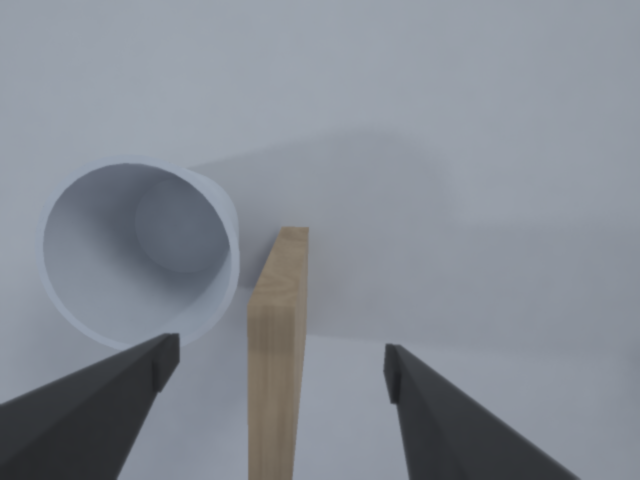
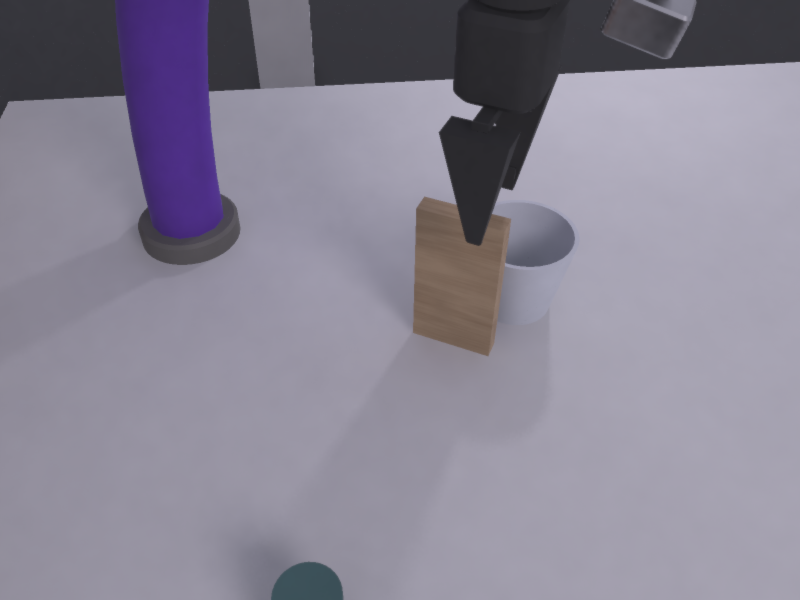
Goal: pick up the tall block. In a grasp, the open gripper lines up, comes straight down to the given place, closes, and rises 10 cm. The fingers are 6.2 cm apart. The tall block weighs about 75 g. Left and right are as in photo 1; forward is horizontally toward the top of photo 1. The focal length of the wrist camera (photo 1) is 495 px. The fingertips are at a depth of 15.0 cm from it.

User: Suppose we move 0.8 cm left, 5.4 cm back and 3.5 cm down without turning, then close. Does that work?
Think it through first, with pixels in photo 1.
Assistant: Open fingertips: (193, 434) and (349, 441)
Their height above the table: 10.0 cm
Way in: clear.
The fingers overlap it by 2.6 cm from their tips.
Width at the pads: 1.4 cm
Once gripped, the pads press on it head-on.
Weight: about 75 g
Center of mass: (285, 323), 3.1 cm horizontally from the middle of where it's gripped
The pads can hold that.
Answer: Yes.

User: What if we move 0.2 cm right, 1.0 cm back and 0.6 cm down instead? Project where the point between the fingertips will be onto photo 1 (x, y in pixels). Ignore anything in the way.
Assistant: (291, 371)

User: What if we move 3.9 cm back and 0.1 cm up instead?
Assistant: (283, 466)

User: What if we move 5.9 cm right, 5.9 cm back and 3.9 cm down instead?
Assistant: (437, 443)

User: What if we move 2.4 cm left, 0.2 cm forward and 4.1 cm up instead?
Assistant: (157, 426)

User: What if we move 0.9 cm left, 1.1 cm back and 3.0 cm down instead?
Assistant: (265, 342)

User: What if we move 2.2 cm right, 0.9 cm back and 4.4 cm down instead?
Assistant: (347, 323)

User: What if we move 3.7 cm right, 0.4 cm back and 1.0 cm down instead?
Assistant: (399, 351)

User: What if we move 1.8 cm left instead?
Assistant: (223, 351)
